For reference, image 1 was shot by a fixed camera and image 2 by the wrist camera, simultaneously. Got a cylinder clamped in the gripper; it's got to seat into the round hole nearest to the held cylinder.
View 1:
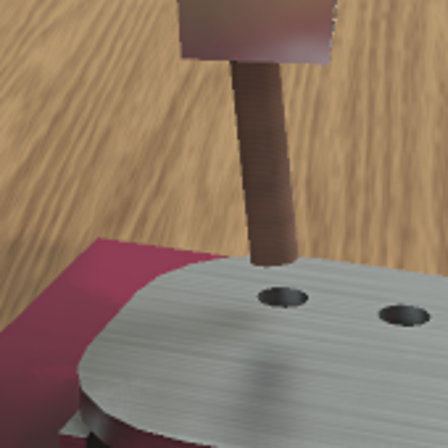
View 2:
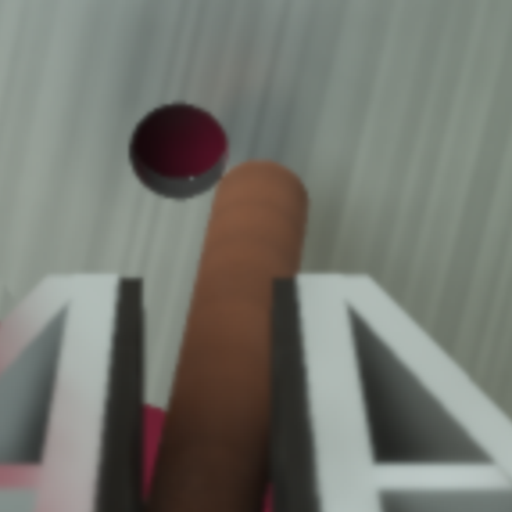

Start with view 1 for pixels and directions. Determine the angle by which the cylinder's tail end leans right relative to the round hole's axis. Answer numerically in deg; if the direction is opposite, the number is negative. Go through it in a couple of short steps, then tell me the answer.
Tip at (274, 259)
20 mm back along its center line: (256, 81)
If it were straight, that would be at (281, 86)
The difference has a component of 25.5 px left
At about 9.43 px/mm, that's 25.5 / 9.43 = 2.7 mm
Its tail end leans asin(2.7 / 20) = 8° that way, so its tip points right
So: -8
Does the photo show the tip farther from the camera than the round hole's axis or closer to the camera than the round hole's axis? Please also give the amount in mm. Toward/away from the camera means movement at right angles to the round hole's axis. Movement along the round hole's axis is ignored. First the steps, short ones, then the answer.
View 1: tip at (274, 259), round hole at (282, 297)
View 2: tip at (261, 203), round hole at (179, 151)
Let g be the gap along the axis, d the offset away from view 1's camera, and s the offset to the right in view 1
s ≈ -1.1 mm
In view 1 it looks 4.1 mm out along the axis: 0.92 g + 0.4 d = 4.1
In view 2 it looks 4.7 mm across the axis (right is positive): -1.0 d - 0.08 s = 4.7
Solving: g = 6.5 mm, d = -4.6 mm
So: 4.6 mm closer
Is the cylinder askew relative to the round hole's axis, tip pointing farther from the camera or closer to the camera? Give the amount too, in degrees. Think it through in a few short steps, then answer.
If it were straight, the cylinder would be seen about 67° from end-on
It's seen about 74° from end-on
Its tail end leans 74 - 67 = 7° farther from the camera, so its tip points closer to the camera
So: 7° closer
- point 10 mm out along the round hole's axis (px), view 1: (286, 215)
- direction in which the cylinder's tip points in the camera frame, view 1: [0.13, 0.95, 0.29]
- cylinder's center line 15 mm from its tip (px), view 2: (235, 344)
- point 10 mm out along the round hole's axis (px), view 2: (176, 210)
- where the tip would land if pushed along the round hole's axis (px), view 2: (259, 165)
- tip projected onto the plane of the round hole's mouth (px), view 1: (272, 313)
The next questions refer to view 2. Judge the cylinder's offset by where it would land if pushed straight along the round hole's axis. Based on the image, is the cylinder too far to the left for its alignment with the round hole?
No
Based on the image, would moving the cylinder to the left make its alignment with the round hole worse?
No
